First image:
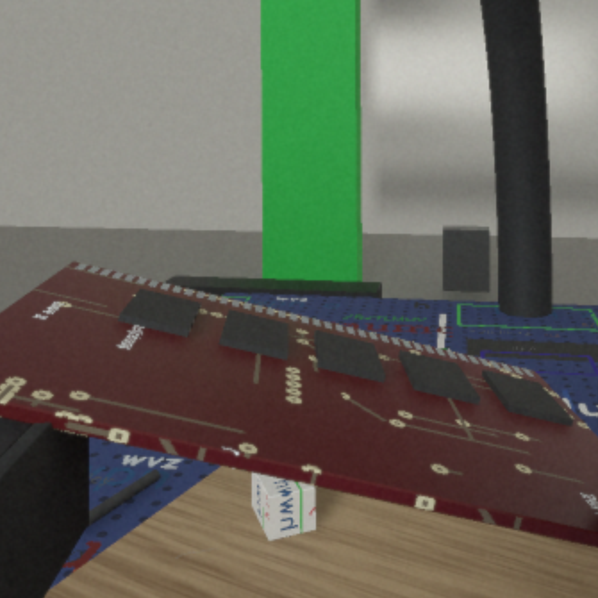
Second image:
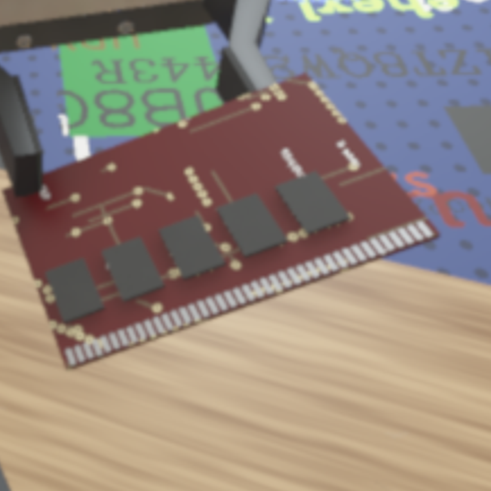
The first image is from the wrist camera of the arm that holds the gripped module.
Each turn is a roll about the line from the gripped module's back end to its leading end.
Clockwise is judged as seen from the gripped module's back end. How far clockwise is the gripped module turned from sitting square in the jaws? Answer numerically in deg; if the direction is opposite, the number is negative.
15.1
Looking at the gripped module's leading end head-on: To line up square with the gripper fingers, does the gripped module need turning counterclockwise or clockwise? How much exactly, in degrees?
Clockwise, 15.1°
